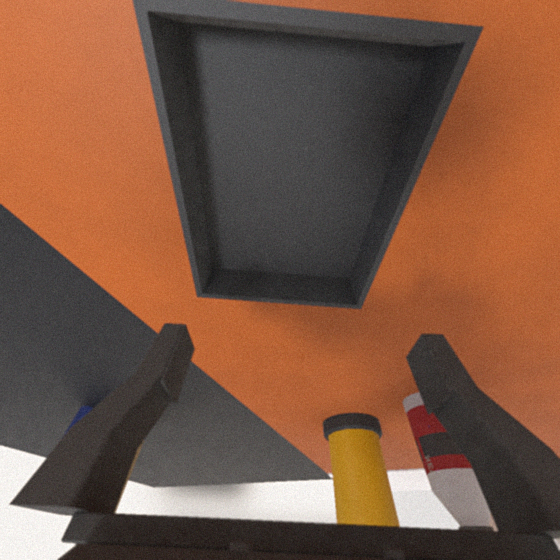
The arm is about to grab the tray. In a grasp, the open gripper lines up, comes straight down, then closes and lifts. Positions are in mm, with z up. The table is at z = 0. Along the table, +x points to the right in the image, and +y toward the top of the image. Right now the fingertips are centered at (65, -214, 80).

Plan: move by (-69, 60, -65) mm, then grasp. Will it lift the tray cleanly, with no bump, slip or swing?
Yes

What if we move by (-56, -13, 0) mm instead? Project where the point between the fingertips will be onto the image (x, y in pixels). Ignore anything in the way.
(190, 352)

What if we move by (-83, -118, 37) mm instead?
(171, 484)

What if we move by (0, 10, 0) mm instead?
(302, 328)

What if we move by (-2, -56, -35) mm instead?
(292, 346)

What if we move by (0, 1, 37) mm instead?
(304, 429)

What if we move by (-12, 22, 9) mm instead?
(274, 326)

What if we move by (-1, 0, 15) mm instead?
(301, 370)
